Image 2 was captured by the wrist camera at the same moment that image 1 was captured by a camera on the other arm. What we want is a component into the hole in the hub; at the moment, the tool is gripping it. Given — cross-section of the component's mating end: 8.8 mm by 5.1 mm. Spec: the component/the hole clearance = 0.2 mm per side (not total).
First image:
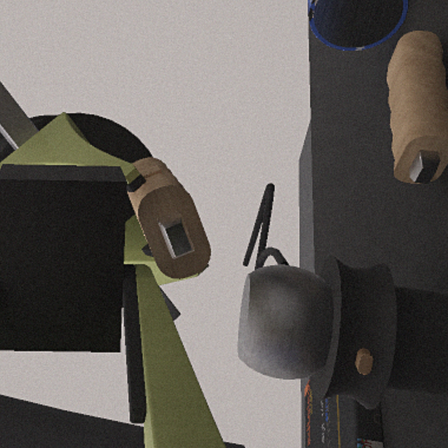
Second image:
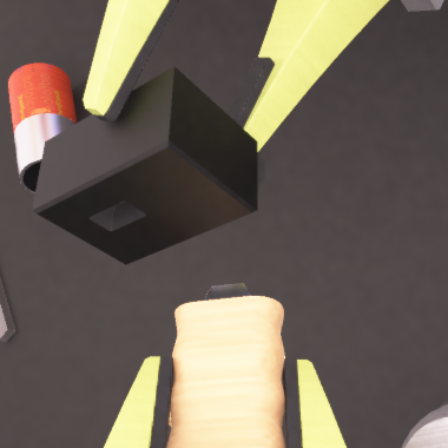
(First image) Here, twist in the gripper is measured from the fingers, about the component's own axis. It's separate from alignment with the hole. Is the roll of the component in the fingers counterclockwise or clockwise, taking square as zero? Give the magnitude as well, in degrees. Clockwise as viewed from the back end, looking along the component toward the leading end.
counterclockwise, 15.3°

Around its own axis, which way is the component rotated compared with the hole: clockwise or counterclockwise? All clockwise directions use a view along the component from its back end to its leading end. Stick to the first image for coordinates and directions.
clockwise

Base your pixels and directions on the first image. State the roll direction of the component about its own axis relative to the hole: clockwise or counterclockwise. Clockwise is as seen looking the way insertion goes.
clockwise

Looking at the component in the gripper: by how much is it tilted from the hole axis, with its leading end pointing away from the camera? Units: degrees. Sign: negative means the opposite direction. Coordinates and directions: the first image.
0.0

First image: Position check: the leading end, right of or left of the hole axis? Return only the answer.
right

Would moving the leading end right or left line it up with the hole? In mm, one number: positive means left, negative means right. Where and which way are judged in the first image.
24

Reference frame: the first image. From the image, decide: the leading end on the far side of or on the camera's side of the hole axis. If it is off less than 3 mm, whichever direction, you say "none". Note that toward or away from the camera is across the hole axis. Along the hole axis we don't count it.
far side

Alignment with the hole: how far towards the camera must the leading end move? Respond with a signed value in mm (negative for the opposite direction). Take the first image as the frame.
12
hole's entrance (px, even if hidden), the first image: (50, 221)
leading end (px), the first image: (178, 239)
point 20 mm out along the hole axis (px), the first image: (51, 199)
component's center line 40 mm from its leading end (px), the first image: (154, 197)
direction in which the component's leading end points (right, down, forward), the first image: [0.01, 0.21, -0.98]
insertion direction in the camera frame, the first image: [0.01, 0.21, -0.98]
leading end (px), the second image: (230, 289)
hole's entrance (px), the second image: (117, 216)
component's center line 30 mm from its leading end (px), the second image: (226, 439)
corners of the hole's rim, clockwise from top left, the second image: (87, 218), (124, 200), (147, 215), (110, 231)
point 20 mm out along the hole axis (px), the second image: (105, 319)
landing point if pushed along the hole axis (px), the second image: (230, 270)
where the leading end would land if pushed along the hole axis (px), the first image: (181, 245)

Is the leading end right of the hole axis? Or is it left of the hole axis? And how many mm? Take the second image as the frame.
right, 22 mm

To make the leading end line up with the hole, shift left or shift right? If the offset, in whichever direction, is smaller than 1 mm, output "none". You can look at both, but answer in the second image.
left

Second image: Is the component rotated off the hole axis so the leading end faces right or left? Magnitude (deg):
0.0°

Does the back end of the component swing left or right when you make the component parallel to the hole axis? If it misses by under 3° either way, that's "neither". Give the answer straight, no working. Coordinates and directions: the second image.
neither
